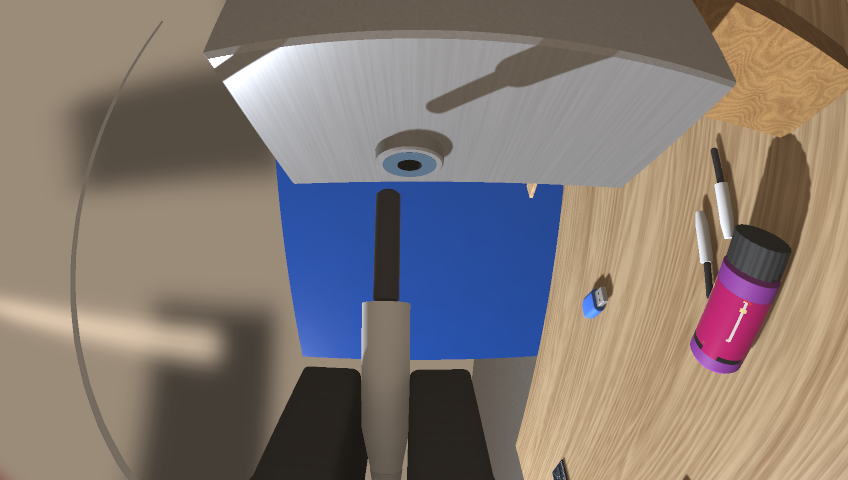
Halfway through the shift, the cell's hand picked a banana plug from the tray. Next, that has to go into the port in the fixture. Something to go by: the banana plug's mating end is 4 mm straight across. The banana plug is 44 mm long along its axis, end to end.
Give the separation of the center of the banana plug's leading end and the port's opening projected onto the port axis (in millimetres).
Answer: 9.0
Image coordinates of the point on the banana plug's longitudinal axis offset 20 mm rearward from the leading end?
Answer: [386, 316]
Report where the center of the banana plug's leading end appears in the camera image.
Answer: [388, 192]
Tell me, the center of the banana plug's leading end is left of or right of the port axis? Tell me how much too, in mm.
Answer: 3.6 mm left
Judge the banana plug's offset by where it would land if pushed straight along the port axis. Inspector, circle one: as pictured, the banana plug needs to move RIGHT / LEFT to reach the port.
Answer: Right
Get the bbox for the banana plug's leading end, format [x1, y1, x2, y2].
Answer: [379, 188, 397, 195]
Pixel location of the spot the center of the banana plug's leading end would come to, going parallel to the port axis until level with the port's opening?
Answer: [390, 144]
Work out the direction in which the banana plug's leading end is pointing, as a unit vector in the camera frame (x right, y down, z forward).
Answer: [0.00, -0.97, 0.26]
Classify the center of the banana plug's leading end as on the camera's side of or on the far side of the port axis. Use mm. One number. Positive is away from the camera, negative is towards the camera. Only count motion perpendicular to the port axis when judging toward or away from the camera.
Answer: -7.9
